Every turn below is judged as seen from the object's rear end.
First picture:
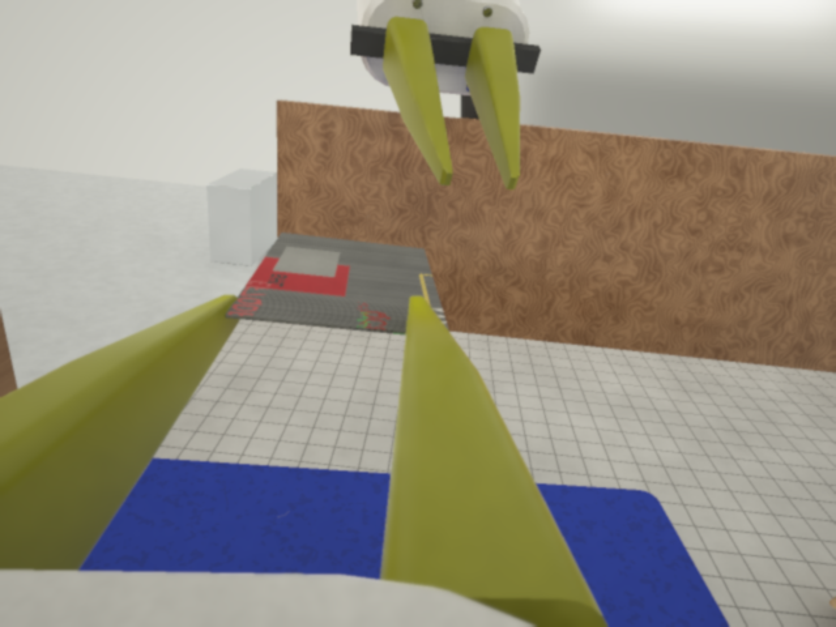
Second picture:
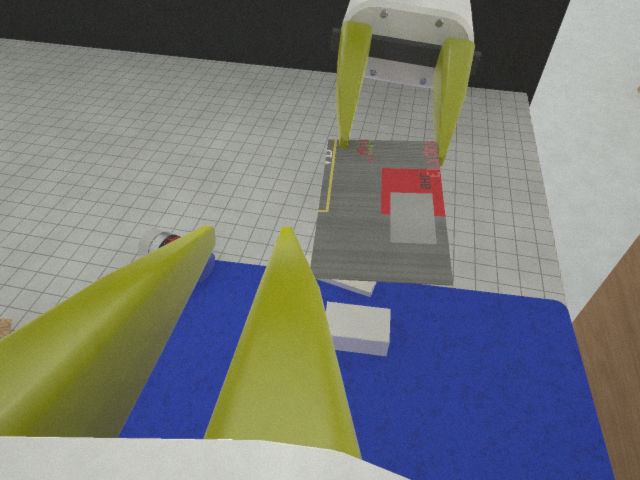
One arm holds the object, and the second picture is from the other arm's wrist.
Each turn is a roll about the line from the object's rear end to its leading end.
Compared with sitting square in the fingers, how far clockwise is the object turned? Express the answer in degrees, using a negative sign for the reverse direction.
7
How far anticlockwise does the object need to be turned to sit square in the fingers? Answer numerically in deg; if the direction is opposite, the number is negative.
7
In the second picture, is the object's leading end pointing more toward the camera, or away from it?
Toward
